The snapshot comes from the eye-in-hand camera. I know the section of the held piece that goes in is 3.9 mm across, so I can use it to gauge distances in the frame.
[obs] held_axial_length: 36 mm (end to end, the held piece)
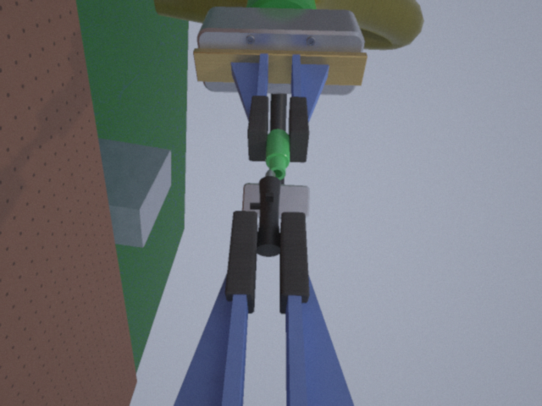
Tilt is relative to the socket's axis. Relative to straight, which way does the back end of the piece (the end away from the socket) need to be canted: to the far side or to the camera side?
Camera side
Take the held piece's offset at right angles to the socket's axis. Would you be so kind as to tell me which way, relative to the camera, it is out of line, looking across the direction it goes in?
Toward the camera
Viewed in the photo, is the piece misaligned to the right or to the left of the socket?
Left
